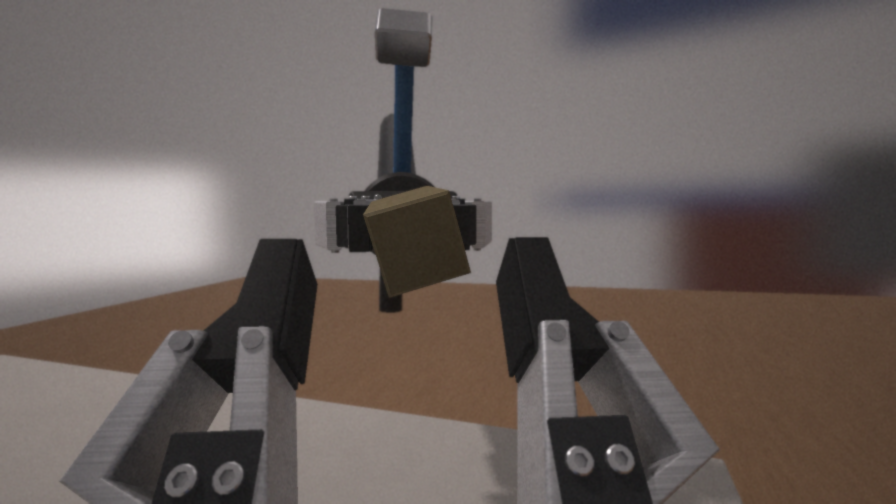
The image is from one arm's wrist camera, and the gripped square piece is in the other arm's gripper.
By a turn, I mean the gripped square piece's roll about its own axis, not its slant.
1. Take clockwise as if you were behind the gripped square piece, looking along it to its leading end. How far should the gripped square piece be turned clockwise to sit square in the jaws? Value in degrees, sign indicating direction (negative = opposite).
-16
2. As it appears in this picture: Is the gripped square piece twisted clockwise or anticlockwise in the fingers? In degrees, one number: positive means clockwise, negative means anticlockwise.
-16
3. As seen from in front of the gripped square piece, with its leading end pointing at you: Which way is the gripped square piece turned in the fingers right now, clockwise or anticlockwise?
anticlockwise
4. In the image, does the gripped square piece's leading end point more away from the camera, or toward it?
toward
